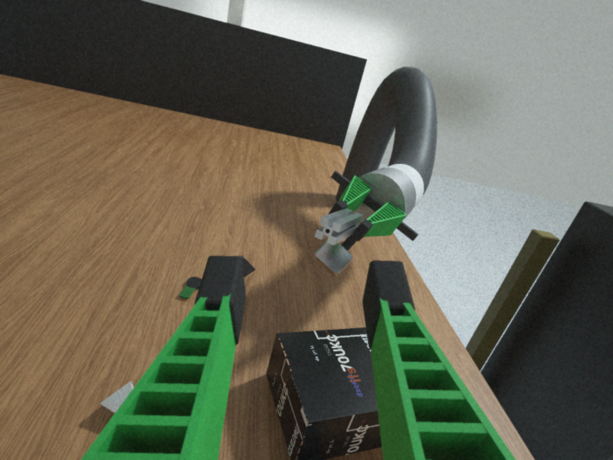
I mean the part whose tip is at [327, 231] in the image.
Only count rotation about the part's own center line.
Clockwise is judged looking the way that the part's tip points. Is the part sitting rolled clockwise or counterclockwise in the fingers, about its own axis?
Clockwise
